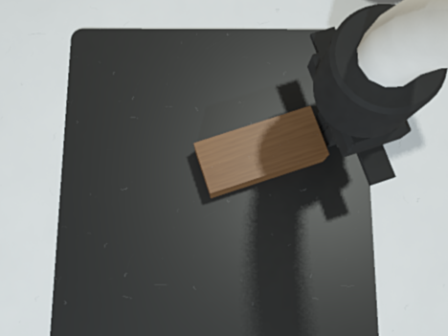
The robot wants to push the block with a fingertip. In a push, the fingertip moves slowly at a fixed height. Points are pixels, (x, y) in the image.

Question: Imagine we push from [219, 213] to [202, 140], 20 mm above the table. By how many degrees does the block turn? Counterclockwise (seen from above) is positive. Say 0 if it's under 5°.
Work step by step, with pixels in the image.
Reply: In the image, it goes mostly up.
The center of mass is at [259, 152].
The push's line passes left of the center of mass.
Pushing up, left of the center of mass, turns it clockwise.
Answer: -48
